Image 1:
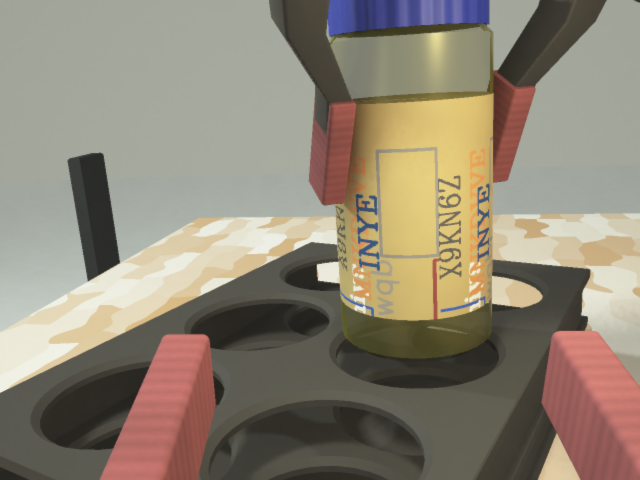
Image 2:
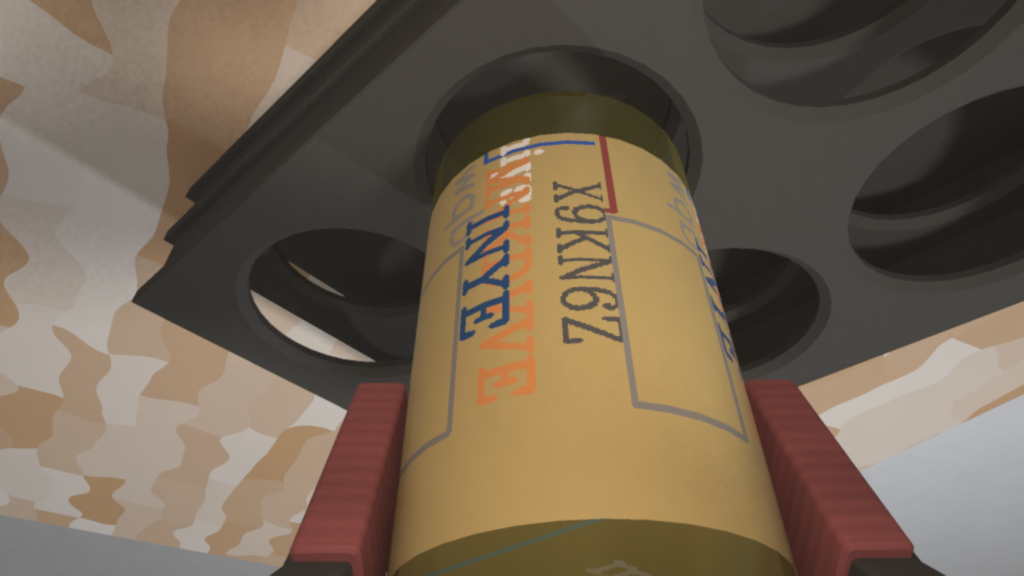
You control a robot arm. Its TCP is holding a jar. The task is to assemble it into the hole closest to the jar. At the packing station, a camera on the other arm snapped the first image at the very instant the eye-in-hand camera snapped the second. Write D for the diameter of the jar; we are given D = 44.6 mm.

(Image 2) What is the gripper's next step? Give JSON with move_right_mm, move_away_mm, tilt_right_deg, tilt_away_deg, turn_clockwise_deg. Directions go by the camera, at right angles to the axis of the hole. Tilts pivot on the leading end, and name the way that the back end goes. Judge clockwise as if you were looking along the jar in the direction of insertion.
{"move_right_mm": 0.0, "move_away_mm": 0.5, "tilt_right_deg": 0, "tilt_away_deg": 0, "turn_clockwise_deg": 0}
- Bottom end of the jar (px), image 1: (416, 331)
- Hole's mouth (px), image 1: (415, 346)
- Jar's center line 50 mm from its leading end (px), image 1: (411, 169)
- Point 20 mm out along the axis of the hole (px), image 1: (414, 284)
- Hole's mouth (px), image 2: (556, 179)
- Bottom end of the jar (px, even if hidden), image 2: (557, 194)
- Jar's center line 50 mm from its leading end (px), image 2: (575, 440)
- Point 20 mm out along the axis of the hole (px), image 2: (561, 254)
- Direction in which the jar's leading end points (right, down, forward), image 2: [0.00, -0.74, 0.67]
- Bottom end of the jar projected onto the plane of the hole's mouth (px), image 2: (556, 177)
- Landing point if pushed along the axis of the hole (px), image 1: (416, 346)
